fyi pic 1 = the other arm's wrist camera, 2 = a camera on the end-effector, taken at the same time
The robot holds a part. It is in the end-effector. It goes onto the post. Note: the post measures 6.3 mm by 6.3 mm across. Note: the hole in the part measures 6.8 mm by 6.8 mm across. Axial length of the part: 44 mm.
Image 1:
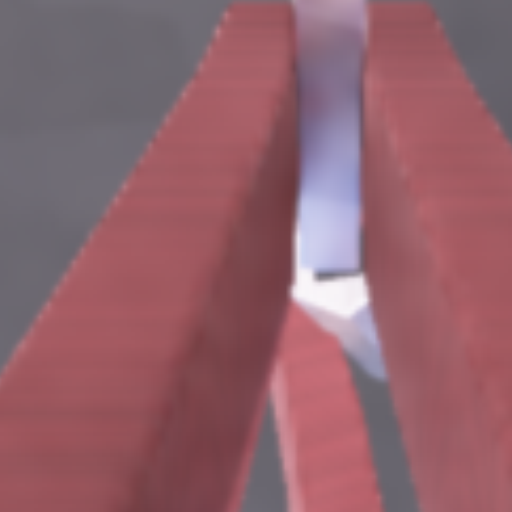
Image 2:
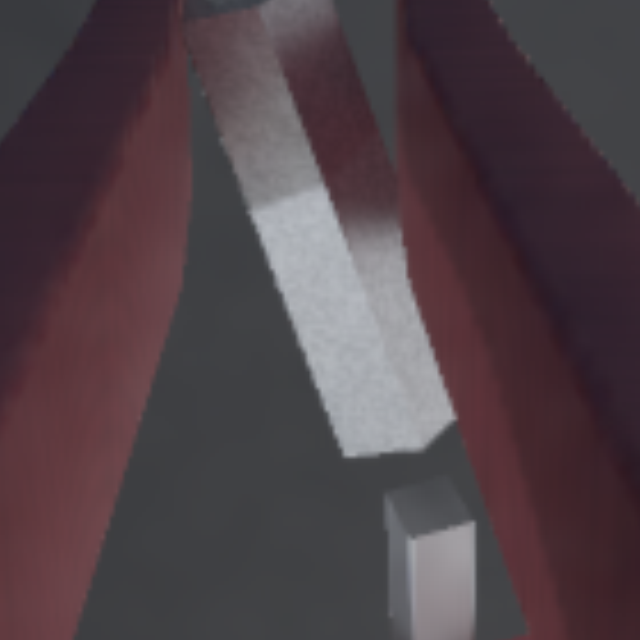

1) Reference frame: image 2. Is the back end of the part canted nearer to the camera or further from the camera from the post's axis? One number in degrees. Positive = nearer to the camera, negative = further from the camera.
-6
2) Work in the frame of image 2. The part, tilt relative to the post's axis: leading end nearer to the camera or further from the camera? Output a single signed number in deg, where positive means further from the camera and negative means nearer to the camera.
-6
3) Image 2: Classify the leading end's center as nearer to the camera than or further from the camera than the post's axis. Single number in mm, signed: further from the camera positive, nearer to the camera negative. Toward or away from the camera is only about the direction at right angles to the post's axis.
3.2
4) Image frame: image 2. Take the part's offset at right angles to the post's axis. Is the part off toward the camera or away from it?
away
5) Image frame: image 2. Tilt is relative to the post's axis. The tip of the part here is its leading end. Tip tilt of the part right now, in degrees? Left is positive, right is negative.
-17°
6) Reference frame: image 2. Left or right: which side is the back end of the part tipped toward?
Left
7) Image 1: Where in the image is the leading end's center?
(339, 249)
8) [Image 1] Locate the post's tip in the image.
(330, 243)
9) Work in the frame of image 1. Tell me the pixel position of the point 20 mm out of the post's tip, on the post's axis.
(330, 327)
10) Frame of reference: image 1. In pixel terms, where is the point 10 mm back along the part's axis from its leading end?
(359, 273)
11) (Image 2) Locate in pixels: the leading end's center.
(401, 409)
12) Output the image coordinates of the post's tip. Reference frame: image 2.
(429, 506)
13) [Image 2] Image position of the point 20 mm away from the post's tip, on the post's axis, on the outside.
(426, 328)
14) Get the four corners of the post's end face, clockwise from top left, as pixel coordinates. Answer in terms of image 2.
(384, 492), (447, 475), (474, 521), (410, 539)
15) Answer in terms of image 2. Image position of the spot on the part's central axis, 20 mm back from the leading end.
(331, 222)
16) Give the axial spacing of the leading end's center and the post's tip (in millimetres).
8.4 mm
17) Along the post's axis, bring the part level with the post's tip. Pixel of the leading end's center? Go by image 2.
(402, 481)
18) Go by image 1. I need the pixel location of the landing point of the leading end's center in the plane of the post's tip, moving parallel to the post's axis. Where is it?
(339, 212)
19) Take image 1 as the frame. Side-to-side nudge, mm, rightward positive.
-1.1 mm
